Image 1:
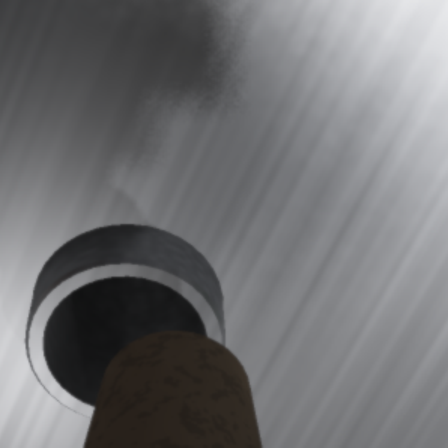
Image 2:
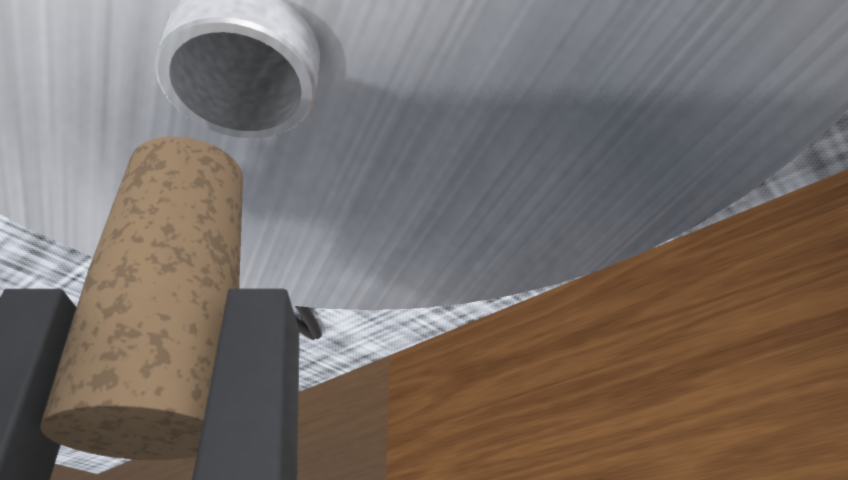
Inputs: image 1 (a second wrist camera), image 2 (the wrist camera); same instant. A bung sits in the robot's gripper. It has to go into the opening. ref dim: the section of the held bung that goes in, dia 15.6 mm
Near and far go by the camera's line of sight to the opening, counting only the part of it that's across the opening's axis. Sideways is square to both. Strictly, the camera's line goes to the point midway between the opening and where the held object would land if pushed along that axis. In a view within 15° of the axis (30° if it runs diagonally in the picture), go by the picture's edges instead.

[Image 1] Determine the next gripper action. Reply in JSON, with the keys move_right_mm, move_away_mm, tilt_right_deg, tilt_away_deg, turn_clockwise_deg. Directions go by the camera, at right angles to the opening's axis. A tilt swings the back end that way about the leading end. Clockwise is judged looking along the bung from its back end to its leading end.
{"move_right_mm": -4.8, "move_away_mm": 3.6, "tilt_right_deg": 2, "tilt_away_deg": 3, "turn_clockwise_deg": 0}
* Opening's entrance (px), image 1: (125, 346)
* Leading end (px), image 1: (175, 395)
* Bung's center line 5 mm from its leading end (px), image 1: (174, 432)
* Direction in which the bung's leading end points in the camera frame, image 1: [0.01, -0.34, 0.94]
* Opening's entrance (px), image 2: (236, 85)
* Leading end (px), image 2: (187, 172)
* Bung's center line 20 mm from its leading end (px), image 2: (158, 322)
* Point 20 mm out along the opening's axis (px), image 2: (207, 209)
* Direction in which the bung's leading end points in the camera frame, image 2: [-0.03, -0.84, 0.54]
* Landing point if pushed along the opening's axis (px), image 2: (205, 106)
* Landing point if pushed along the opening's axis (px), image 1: (175, 316)

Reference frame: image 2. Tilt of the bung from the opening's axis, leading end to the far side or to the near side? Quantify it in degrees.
Near side, 2°

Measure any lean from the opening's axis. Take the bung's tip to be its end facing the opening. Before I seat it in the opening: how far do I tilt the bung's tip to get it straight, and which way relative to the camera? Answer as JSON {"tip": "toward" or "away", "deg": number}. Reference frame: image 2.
{"tip": "away", "deg": 2}
